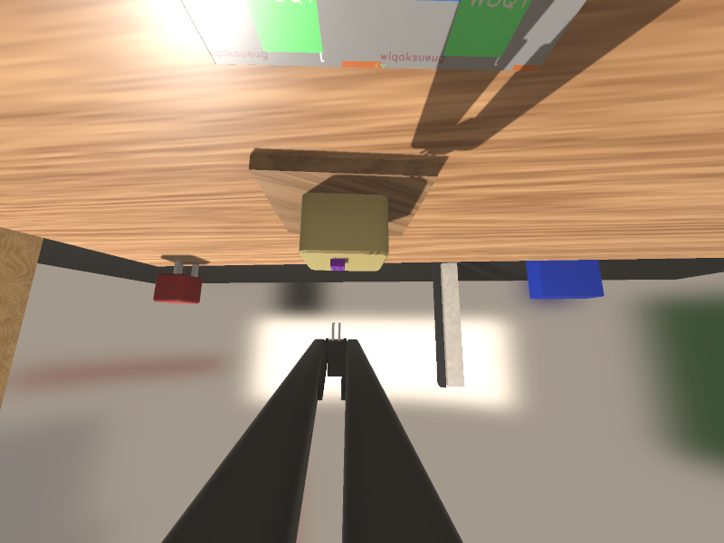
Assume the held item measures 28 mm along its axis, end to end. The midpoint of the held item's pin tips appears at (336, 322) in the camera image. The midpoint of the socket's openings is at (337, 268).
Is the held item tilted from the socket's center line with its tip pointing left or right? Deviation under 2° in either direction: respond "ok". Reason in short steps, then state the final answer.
Tip at (336, 322)
20 mm back along its center line: (335, 359)
If it were straight, that would be at (335, 360)
The difference has a component of 0.1 px right
At about 1.82 px/mm, that's 0.1 / 1.82 = 0.1 mm
Its rear end leans asin(0.1 / 20) = 0° that way
Answer: ok

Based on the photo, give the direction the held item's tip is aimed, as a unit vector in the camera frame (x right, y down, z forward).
[0.01, -0.99, 0.15]

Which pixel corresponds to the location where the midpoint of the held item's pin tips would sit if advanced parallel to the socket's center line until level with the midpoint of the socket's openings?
(337, 268)

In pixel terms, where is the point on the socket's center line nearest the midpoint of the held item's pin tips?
(336, 322)

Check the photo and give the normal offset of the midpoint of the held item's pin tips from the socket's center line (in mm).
0.7
